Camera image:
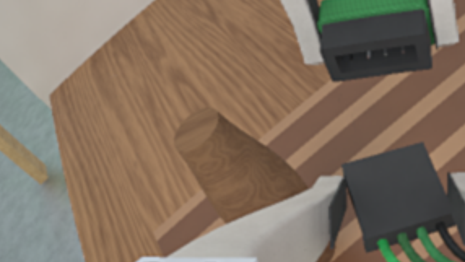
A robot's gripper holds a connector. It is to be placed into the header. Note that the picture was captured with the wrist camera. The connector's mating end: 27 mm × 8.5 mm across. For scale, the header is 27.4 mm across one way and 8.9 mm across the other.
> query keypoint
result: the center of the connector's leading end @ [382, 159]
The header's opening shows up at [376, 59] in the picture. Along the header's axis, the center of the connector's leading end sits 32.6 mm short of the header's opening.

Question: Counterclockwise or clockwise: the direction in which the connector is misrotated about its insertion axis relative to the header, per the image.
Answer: clockwise

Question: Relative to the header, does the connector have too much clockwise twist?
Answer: Yes.

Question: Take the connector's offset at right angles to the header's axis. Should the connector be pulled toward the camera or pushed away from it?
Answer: pulled
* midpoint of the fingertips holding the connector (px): [396, 189]
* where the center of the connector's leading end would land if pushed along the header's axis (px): [382, 82]

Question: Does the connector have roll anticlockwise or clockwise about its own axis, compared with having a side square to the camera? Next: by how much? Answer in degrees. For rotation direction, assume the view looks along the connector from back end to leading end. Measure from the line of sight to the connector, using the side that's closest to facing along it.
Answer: clockwise, 10°

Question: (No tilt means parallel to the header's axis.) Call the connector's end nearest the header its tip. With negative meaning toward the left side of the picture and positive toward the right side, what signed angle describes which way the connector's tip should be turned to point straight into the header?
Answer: +17°

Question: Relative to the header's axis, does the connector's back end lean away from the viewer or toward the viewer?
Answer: toward

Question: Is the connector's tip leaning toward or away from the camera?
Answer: It's leaning away from the camera.
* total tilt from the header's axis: 17°
